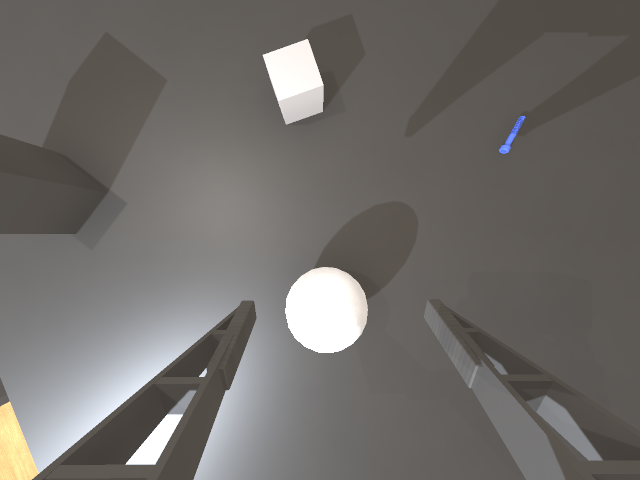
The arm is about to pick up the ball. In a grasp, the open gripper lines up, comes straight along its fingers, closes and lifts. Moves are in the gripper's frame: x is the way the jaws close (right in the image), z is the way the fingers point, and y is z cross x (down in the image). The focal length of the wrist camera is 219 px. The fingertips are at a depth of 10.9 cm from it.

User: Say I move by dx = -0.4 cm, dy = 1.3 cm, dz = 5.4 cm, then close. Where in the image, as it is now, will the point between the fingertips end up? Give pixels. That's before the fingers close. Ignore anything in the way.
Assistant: [328, 275]

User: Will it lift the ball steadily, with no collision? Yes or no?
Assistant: No

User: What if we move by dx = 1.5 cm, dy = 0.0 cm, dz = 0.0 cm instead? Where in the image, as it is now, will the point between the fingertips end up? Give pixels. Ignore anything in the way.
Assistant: [371, 308]

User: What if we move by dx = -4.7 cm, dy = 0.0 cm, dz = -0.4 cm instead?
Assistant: [243, 314]

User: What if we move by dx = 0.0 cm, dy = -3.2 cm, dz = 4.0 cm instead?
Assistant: [335, 223]

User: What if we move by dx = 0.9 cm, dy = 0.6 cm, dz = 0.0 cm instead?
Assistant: [358, 318]

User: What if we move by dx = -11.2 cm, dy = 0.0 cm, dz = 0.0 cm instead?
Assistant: [114, 310]

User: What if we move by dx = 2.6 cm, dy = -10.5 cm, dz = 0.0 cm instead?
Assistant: [430, 41]

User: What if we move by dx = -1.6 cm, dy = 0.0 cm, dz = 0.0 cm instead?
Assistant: [308, 309]

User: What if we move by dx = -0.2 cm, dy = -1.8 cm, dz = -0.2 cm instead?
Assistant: [337, 280]
